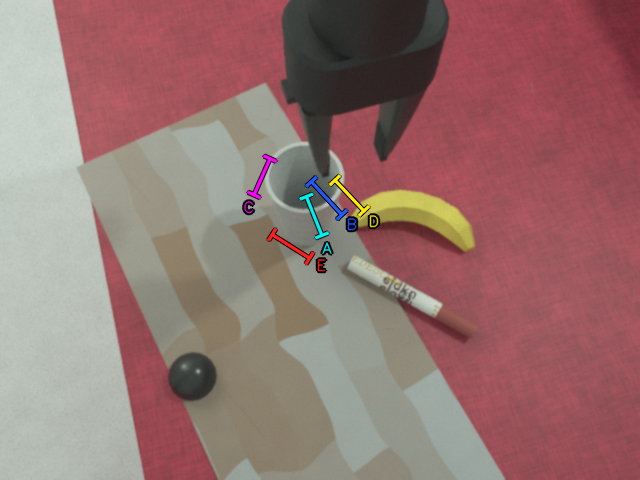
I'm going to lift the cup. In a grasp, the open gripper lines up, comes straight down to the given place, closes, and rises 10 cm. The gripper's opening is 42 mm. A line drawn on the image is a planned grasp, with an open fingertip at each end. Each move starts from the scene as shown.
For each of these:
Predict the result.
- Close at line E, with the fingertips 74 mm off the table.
The fingers miss it, and close on air.
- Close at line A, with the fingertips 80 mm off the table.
It's held firmly, and lifts cleanly.
